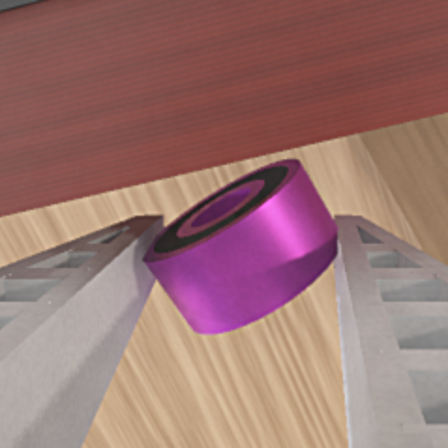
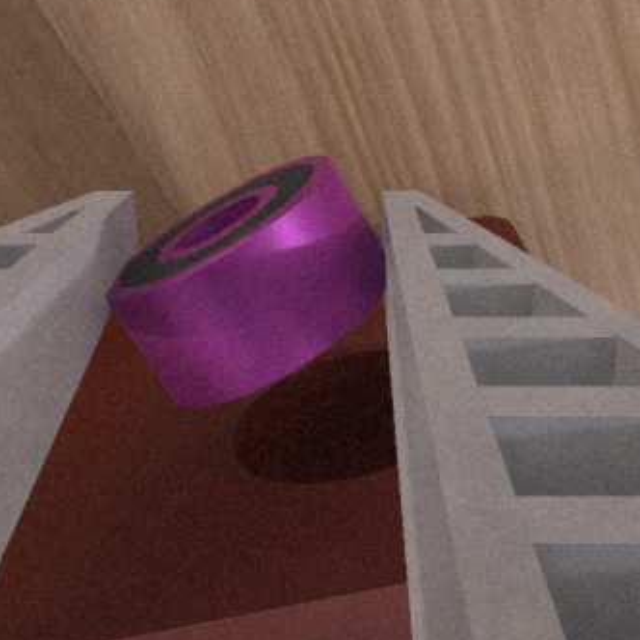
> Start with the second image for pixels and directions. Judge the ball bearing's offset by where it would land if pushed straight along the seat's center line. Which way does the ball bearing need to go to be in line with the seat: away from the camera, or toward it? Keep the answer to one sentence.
It needs to go away from the camera.
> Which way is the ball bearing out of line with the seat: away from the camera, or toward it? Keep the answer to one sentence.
It is out of line toward the camera.
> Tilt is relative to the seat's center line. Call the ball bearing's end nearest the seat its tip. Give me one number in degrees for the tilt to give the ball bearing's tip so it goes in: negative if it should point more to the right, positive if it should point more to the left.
+16°
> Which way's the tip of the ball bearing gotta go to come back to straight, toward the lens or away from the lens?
Away
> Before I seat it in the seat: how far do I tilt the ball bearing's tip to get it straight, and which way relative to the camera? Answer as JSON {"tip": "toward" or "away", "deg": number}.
{"tip": "away", "deg": 3}
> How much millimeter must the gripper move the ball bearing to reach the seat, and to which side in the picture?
6 mm to the right
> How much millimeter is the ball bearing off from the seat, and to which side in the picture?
6 mm to the left
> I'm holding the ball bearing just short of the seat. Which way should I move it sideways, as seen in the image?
Right.
